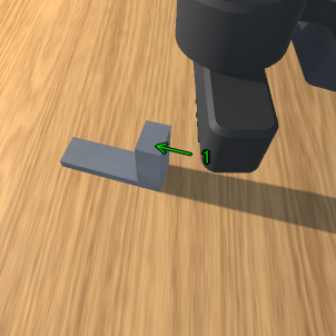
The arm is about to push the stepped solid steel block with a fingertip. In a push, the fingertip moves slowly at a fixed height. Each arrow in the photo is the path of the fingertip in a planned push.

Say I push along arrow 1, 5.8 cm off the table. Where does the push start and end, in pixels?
From (190, 154) to (157, 146)

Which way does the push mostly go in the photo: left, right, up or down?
left

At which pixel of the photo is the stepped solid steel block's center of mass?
(134, 159)

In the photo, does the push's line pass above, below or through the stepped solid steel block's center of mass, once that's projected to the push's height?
Through it

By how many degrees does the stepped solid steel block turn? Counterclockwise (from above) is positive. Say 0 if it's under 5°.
0
